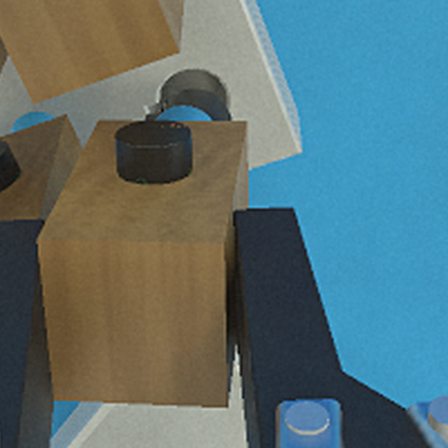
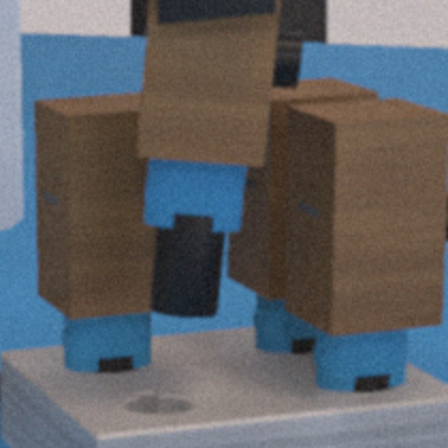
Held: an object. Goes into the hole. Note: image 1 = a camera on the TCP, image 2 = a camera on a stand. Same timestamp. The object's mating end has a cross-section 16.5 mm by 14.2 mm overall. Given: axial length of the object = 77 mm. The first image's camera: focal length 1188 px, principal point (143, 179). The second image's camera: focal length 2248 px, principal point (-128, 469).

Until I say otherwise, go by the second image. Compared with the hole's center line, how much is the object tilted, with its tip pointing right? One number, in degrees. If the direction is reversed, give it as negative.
-5
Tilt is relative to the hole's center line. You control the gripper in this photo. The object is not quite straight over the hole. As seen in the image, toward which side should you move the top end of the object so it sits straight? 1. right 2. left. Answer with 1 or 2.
2
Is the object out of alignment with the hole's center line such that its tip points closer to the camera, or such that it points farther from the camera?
closer
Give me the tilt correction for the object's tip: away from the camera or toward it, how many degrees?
Away from the camera, 5°
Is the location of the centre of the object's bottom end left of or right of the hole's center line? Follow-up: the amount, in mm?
5 mm right
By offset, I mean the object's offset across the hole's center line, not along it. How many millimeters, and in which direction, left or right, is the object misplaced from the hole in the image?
5 mm, right
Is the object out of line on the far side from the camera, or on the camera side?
On the camera side, 1 mm.
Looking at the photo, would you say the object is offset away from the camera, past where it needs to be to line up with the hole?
No
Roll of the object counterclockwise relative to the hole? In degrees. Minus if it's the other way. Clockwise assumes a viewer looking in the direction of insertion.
-19
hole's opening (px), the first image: (192, 102)
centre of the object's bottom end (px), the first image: (195, 122)
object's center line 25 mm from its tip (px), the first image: (180, 172)
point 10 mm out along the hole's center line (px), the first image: (191, 122)
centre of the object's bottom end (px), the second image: (183, 312)
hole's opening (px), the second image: (158, 403)
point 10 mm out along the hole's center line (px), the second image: (158, 358)
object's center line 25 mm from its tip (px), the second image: (194, 193)
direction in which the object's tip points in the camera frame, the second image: [-0.06, 0.97, 0.24]
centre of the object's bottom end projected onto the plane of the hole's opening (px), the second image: (183, 405)
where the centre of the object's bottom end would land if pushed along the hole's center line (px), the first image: (197, 79)
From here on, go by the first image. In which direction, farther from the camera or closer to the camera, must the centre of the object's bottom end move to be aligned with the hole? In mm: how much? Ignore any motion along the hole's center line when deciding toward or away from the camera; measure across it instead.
5 mm farther
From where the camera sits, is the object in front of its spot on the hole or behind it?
in front
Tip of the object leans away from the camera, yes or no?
Yes
